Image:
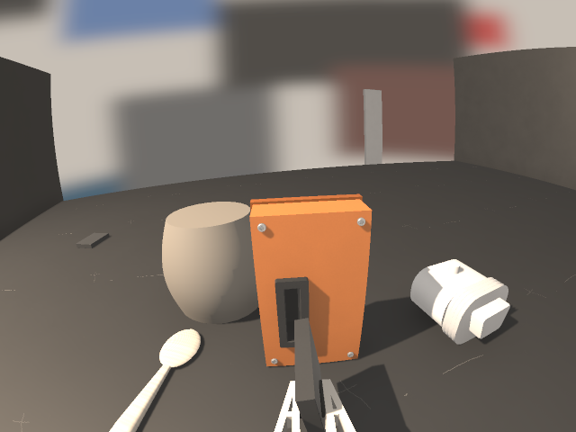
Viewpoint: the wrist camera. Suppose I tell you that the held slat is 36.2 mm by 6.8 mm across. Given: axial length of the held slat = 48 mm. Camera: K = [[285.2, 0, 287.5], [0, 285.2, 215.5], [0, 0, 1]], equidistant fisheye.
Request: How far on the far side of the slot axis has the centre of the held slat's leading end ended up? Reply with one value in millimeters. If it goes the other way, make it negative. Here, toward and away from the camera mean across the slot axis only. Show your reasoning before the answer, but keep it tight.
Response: Leading end at (308, 345), slot at (293, 317)
Gap along the axis ≈ 18.3 mm
Pushed straight in, it lands at (304, 323)
Its miss has a component of 7.4 px to the far side
Scale that way ≈ 1.37 px/mm
Offset = 7.4 / 1.37 = 5.4 mm
Final answer: 5.4
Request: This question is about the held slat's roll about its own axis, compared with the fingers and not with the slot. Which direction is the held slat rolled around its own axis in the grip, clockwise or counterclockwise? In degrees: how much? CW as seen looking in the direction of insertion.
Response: 10 degrees counterclockwise
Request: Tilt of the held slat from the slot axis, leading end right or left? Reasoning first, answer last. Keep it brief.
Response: Leading end at (308, 345)
30 mm back along its center line: (311, 390)
If it were straight, that would be at (314, 391)
The difference has a component of 3.6 px left
At about 2.35 px/mm, that's 3.6 / 2.35 = 1.5 mm
Its tail end leans asin(1.5 / 30) = 3° that way, so its leading end points right
Final answer: Right
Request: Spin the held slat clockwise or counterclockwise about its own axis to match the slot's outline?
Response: Clockwise
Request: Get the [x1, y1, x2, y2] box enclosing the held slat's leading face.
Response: [294, 317, 320, 369]
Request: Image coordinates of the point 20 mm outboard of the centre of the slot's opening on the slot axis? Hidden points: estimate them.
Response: (295, 341)
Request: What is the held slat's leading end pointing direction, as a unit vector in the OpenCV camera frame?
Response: [0.01, -0.29, 0.96]
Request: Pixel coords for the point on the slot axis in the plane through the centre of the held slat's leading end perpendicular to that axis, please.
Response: (295, 339)
